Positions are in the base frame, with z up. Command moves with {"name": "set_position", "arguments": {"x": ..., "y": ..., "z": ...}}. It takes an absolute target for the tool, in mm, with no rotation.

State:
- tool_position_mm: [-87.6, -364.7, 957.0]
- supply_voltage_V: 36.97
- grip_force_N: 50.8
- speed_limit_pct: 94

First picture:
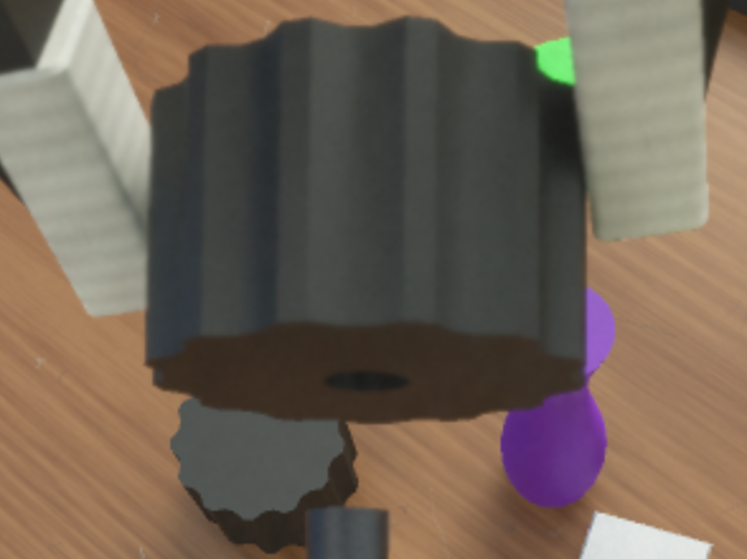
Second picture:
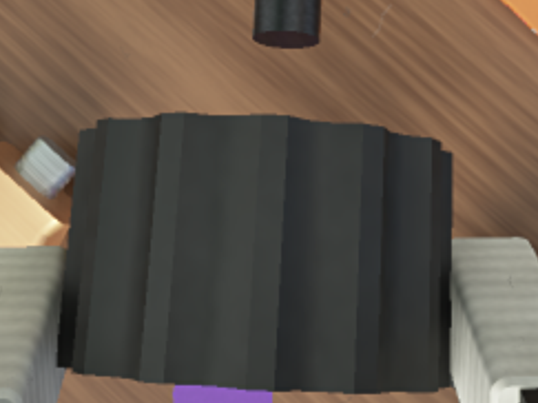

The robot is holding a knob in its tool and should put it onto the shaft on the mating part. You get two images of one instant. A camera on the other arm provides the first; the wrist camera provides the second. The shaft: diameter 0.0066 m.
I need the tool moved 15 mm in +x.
{"name": "set_position", "arguments": {"x": -72.6, "y": -364.7, "z": 957.0}}
